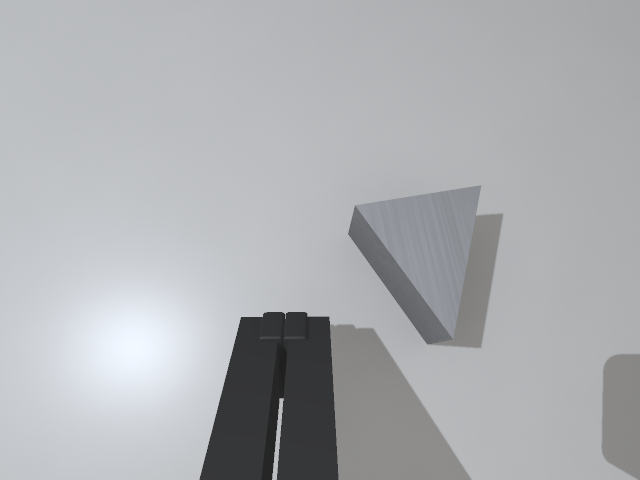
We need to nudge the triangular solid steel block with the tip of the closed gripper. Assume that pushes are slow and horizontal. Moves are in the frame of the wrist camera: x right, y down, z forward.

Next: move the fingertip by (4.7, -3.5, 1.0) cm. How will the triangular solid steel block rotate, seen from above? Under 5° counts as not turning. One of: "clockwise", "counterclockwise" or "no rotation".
clockwise

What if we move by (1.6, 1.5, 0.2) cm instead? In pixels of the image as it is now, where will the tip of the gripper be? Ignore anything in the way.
(331, 383)

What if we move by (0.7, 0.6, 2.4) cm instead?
(309, 344)
